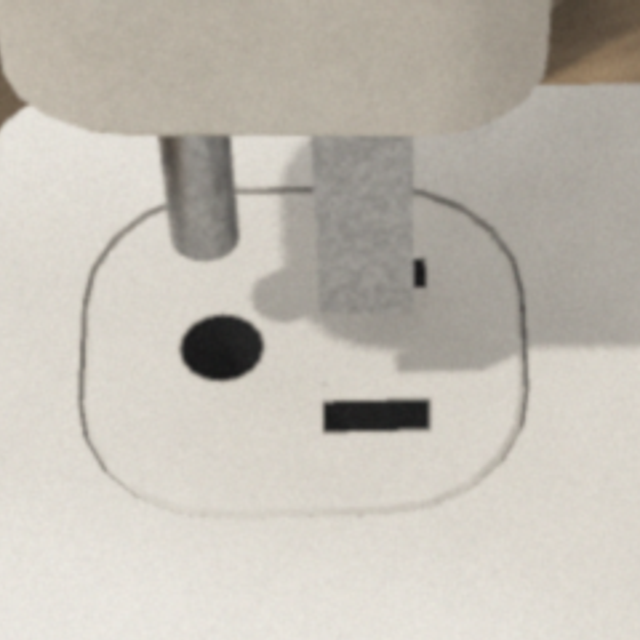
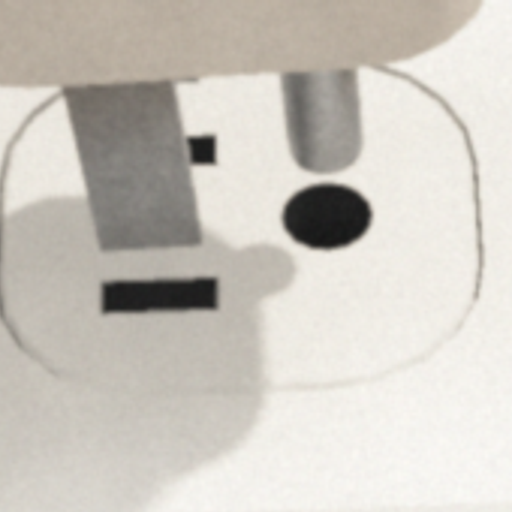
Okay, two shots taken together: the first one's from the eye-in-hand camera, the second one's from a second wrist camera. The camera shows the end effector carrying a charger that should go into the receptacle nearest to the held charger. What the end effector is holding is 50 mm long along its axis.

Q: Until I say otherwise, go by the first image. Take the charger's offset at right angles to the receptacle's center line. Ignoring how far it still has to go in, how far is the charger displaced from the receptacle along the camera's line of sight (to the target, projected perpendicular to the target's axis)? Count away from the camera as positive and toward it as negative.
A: +2.5 mm

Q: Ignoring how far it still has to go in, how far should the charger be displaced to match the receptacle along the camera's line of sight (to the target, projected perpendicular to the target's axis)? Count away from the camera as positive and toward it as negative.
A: -2.5 mm

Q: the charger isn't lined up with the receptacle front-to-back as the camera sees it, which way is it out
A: back, away from the camera

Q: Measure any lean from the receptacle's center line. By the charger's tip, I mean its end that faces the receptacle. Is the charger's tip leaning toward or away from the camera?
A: It's leaning toward the camera.

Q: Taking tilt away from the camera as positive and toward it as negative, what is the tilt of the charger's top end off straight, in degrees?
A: +5°

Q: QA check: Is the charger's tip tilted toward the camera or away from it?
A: The tip is tilted 5° toward the camera.

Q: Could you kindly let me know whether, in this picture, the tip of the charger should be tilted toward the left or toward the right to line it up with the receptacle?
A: The tip should be tilted toward the right.

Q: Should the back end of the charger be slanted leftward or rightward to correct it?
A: It should be slanted leftward.
